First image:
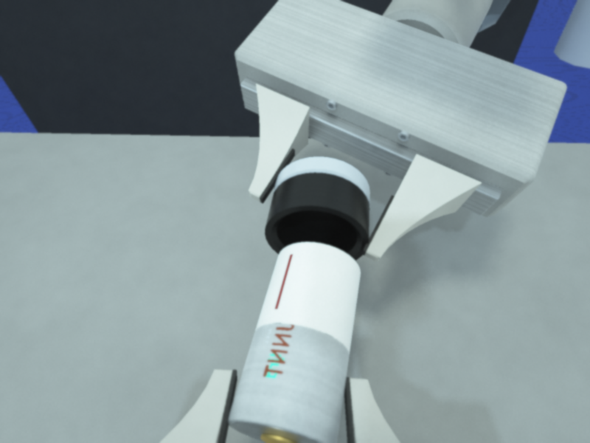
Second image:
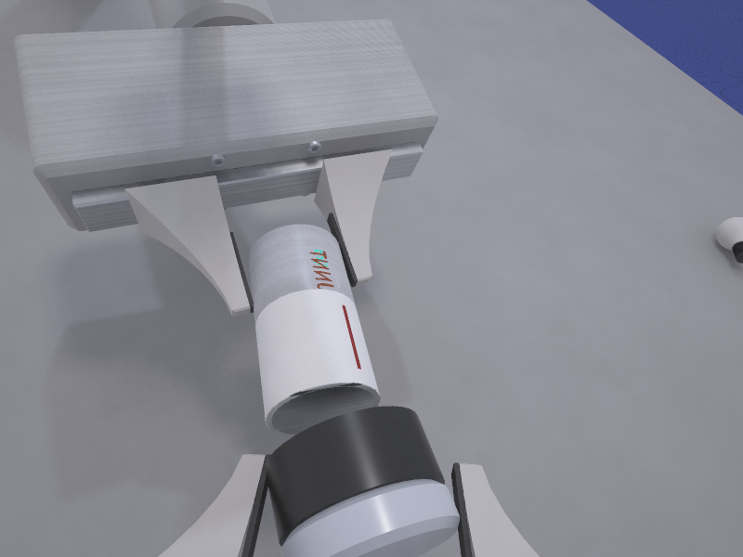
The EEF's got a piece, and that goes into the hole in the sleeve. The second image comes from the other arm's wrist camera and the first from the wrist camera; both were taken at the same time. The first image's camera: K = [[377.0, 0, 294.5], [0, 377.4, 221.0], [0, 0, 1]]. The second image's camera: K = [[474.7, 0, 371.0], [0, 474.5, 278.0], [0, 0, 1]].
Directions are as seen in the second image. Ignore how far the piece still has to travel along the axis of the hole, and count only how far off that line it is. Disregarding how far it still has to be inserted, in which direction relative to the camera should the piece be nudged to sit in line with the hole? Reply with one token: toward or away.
toward
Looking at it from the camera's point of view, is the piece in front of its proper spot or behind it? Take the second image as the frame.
behind
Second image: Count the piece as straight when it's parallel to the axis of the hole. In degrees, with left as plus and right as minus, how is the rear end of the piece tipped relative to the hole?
-5°
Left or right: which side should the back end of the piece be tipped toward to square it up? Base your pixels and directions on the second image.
Left
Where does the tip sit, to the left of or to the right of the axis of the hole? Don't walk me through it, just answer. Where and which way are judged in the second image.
Left
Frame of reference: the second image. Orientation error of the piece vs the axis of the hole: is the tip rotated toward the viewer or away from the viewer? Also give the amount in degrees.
0°
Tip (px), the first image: (318, 267)
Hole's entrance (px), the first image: (315, 240)
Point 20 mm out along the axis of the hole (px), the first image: (310, 282)
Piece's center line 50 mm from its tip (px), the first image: (289, 400)
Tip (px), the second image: (324, 412)
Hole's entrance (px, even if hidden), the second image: (344, 446)
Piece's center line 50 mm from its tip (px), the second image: (299, 279)
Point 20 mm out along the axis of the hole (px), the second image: (325, 382)
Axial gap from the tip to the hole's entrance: 12 mm
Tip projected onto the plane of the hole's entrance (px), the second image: (335, 451)
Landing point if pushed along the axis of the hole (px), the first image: (321, 243)
